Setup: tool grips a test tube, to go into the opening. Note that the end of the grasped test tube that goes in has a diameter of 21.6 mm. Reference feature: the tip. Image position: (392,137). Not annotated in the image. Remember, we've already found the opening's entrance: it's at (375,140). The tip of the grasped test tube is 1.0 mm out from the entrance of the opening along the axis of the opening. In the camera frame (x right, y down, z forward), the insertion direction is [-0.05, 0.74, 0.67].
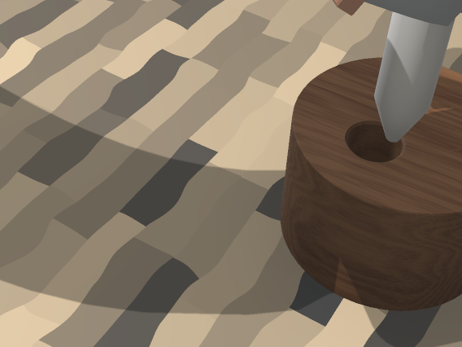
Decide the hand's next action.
Swing the test tube's upper end 2.3° toward the camera, pivoting on its tip. Shift the test tube 6 mm left and 3 mm toward the camera. Then guide it straight in.
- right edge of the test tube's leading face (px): (399,139)
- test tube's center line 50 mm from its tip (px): (419,32)
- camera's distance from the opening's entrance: 31.7 cm
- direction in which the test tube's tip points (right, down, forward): [-0.07, 0.77, 0.64]
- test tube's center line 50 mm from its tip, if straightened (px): (417,35)
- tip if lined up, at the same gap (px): (375,139)
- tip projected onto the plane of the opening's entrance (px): (392,139)
